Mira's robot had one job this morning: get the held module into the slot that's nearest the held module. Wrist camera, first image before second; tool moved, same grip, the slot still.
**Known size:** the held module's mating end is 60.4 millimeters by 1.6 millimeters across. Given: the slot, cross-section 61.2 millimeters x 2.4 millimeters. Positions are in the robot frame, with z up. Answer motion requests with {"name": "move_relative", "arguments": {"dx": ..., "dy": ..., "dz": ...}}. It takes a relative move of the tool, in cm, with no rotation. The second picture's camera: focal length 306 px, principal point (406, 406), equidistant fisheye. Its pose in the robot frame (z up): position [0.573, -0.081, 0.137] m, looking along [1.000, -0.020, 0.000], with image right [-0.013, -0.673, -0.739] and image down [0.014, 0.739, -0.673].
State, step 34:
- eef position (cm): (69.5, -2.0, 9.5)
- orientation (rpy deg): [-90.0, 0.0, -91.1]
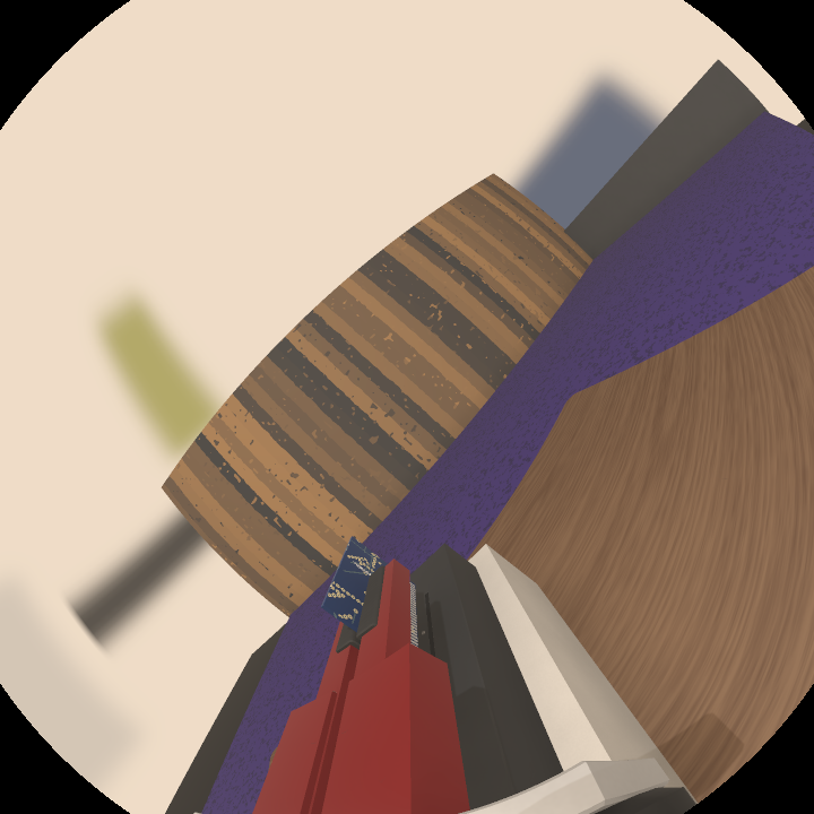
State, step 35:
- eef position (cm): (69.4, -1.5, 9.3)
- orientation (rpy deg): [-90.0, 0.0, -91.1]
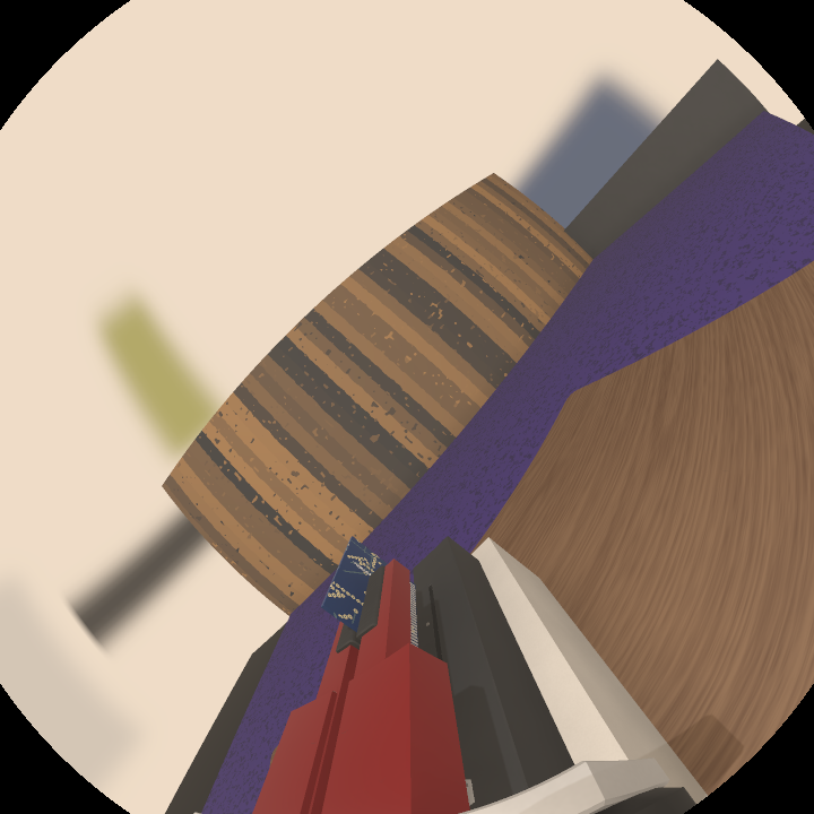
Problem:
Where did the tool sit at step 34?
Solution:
(69.5, -2.0, 9.5)
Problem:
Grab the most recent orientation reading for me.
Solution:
[-90.0, 0.0, -91.1]
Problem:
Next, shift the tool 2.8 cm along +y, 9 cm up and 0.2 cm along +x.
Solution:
{"name": "move_relative", "arguments": {"dx": 0.2, "dy": 2.8, "dz": 9.0}}
